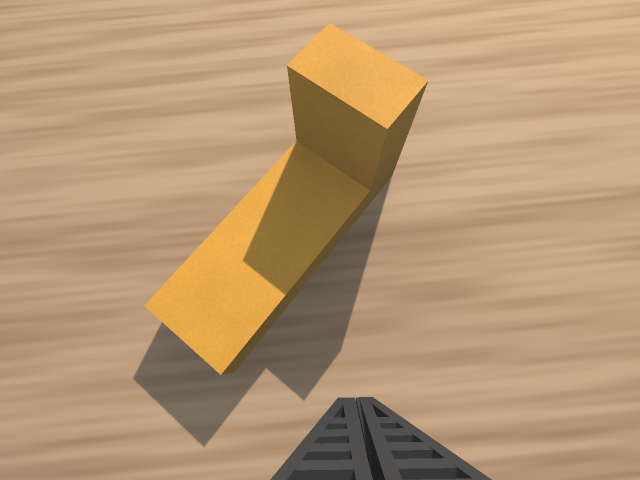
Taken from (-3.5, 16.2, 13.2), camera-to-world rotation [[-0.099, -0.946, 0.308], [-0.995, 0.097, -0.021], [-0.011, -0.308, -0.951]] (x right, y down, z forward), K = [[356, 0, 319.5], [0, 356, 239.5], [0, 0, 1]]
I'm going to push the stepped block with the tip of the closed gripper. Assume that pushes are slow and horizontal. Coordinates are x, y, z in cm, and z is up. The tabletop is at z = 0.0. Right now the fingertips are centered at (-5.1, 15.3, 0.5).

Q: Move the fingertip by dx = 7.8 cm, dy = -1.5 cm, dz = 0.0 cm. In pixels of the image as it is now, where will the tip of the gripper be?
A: (367, 184)

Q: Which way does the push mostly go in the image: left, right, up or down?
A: up

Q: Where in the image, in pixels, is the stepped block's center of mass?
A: (301, 201)

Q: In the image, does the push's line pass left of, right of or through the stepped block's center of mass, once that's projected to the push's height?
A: Right of it

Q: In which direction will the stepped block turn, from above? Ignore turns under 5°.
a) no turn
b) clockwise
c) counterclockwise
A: c
